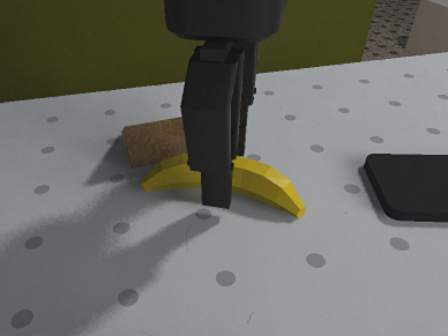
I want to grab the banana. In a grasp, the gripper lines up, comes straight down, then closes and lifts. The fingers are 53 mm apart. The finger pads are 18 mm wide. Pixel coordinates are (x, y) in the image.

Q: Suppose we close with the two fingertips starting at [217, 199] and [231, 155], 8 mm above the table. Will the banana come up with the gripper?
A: Yes
